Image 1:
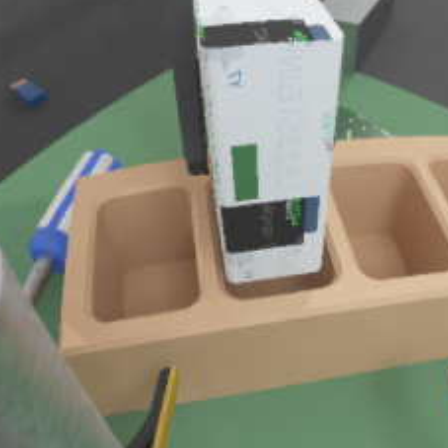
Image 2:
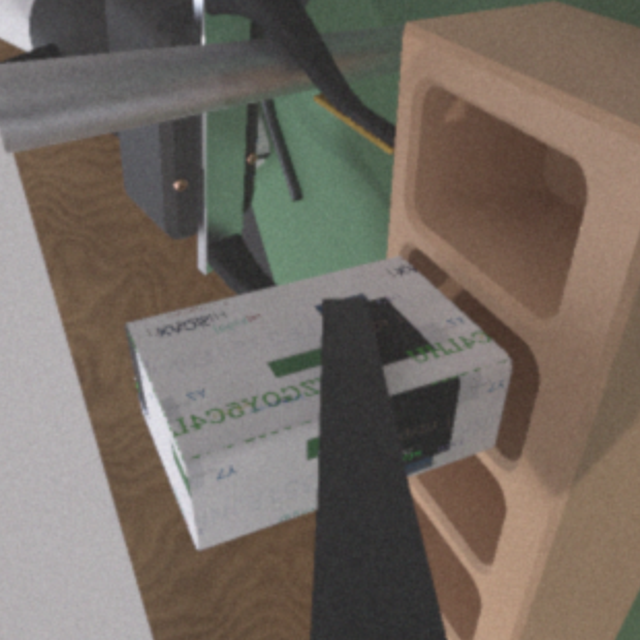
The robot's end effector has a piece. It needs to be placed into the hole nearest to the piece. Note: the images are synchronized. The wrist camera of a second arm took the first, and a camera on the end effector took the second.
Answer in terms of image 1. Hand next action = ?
It's lined up and straight, so push it straight in.

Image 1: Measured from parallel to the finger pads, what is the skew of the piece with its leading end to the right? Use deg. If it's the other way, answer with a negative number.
0

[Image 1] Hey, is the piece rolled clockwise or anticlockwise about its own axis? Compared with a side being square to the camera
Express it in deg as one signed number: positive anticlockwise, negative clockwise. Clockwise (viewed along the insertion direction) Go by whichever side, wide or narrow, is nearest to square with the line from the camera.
8
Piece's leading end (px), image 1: (262, 218)
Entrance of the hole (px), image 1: (268, 223)
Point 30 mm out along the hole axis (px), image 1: (267, 154)
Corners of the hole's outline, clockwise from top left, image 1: (209, 177), (301, 166), (340, 281), (226, 298)
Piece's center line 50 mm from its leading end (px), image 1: (258, 90)
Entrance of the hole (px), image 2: (454, 352)
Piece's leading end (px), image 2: (442, 347)
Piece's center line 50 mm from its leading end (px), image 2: (265, 399)
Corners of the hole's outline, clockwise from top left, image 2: (403, 242), (538, 362), (510, 473), (394, 344)
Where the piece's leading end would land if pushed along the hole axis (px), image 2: (453, 344)
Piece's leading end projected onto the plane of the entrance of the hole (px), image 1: (262, 225)
